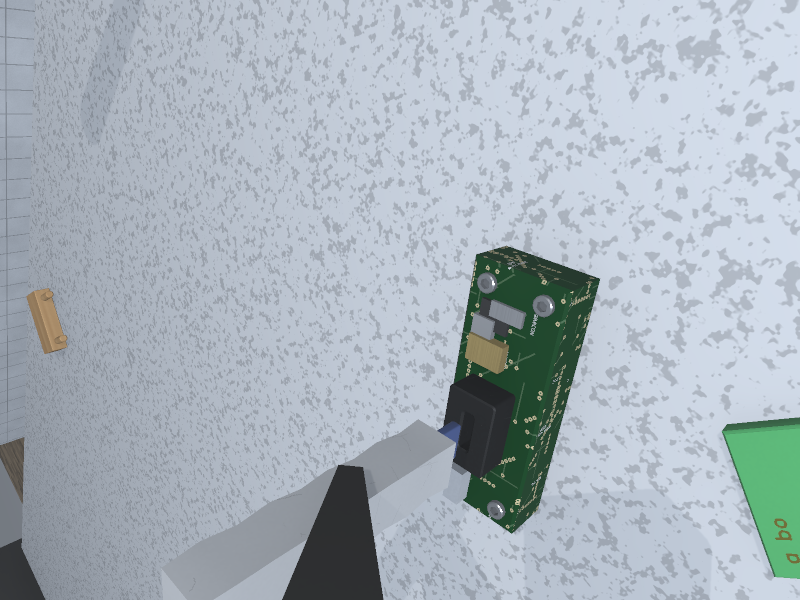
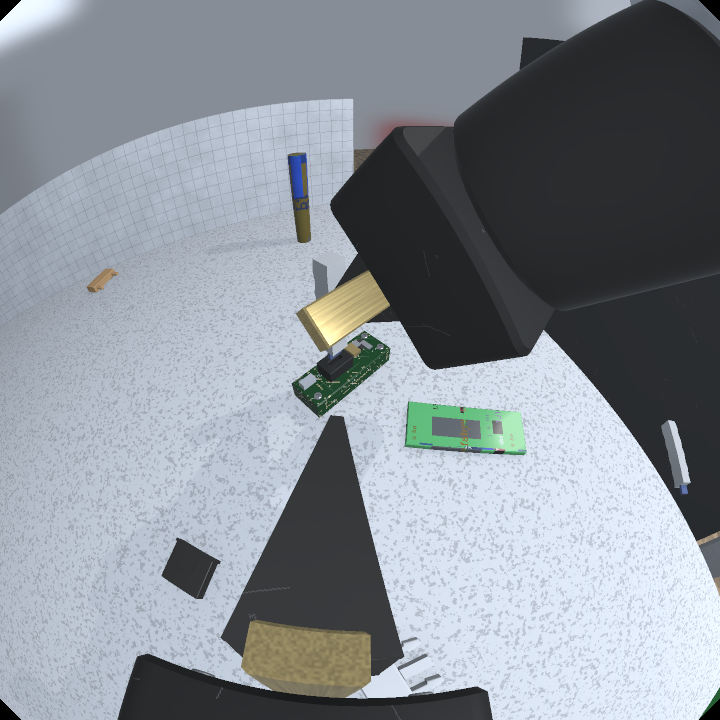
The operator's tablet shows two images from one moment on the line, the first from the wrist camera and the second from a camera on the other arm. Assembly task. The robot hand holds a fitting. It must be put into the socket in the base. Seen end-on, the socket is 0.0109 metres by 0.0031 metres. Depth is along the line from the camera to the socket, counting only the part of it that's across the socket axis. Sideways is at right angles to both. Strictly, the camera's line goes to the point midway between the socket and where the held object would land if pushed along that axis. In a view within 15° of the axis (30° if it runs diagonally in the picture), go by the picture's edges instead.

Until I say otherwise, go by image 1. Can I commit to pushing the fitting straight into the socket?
Yes. It's lined up and straight, so guide it straight in.
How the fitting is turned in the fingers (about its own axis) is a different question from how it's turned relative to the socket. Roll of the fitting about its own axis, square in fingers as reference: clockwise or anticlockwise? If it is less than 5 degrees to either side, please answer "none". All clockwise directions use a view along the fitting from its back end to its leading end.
none
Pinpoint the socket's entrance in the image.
(465, 432)
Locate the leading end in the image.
(454, 439)
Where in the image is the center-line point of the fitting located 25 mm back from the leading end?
(384, 483)
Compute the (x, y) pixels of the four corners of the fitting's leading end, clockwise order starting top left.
(453, 420), (461, 425), (454, 458), (447, 453)
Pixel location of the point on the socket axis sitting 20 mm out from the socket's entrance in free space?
(413, 464)
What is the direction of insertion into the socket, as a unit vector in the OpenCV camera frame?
[0.67, -0.23, 0.71]
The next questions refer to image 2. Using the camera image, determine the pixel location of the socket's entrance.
(334, 359)
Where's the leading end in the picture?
(334, 354)
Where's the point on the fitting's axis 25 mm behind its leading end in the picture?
(332, 327)
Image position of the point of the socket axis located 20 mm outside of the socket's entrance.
(333, 338)
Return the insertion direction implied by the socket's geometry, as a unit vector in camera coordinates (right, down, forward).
[-0.01, 0.65, 0.76]
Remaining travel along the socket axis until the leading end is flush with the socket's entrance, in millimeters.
4.9 mm
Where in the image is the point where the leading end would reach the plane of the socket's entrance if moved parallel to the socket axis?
(335, 359)
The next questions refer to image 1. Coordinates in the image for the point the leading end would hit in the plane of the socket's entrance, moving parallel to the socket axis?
(465, 432)
